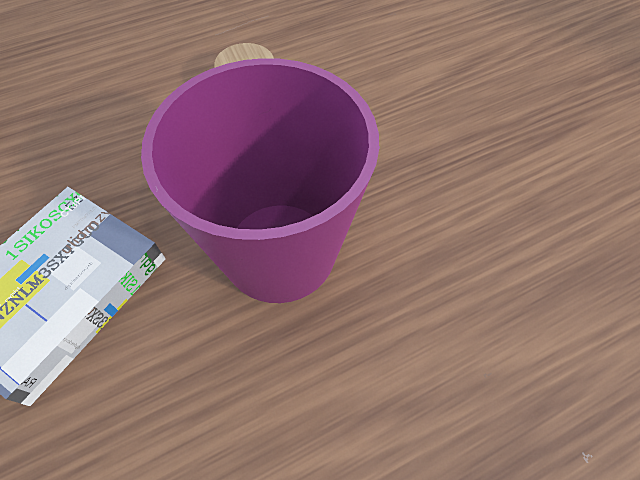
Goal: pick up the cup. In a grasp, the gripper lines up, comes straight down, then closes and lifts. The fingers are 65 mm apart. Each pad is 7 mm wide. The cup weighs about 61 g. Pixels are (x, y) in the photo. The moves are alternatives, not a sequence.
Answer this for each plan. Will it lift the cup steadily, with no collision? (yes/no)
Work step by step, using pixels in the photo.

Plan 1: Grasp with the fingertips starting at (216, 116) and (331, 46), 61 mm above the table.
Way in: a finger hits the cup at (193, 78).
Answer: no

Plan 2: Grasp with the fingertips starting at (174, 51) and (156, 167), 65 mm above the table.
Way in: a finger hits the cup at (146, 145).
Answer: no
